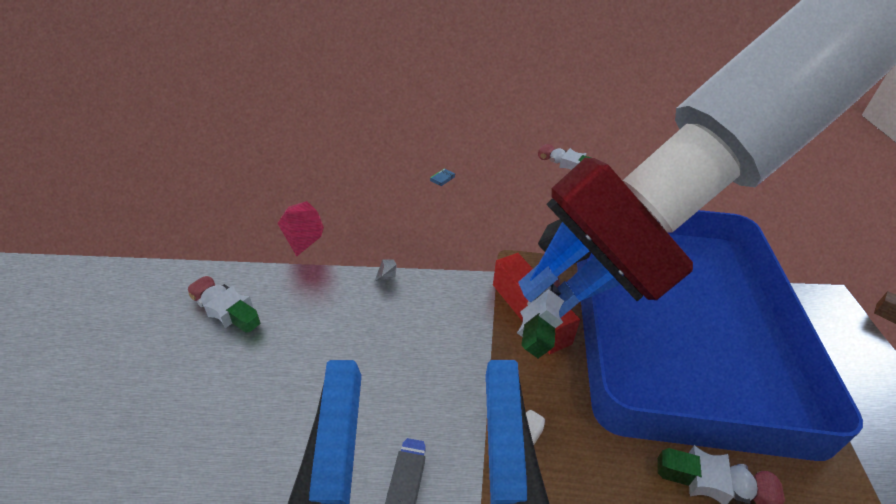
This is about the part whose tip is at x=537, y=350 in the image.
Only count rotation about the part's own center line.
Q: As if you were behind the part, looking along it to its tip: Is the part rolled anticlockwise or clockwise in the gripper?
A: Clockwise

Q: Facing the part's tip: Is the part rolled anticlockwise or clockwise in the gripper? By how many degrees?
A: 8° anticlockwise
